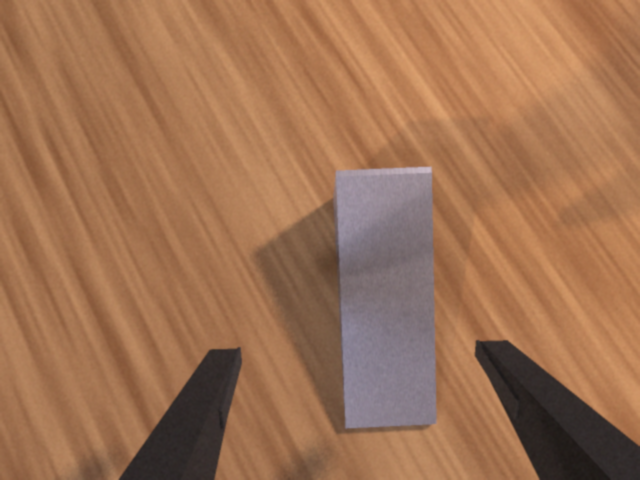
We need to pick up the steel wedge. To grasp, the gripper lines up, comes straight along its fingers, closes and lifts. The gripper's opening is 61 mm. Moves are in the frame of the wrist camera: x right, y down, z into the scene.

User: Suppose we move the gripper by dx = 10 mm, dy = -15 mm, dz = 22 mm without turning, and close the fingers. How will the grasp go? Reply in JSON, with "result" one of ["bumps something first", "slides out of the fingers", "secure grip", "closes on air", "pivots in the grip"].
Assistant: {"result": "closes on air"}

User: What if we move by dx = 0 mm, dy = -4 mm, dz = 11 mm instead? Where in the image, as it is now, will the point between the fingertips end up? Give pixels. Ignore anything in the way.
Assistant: [355, 326]

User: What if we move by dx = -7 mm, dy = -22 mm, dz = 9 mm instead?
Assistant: [331, 263]
